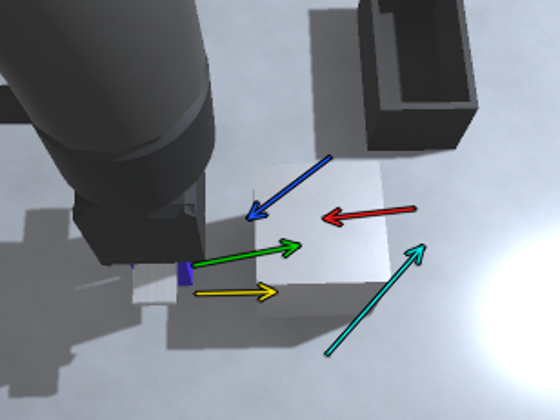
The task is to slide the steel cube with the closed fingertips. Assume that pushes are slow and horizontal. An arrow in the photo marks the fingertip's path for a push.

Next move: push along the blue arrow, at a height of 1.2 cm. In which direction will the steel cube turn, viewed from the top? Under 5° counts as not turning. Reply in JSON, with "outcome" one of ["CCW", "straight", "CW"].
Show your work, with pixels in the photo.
The push goes from [329, 157] to [249, 217].
In the photo, it goes mostly left.
The center of mass is at [314, 243]. Projected to the push's height, it's at [312, 255].
The push's line passes above the center of mass.
Pushing left, above the center of mass, turns it counterclockwise.
Answer: {"outcome": "CCW"}
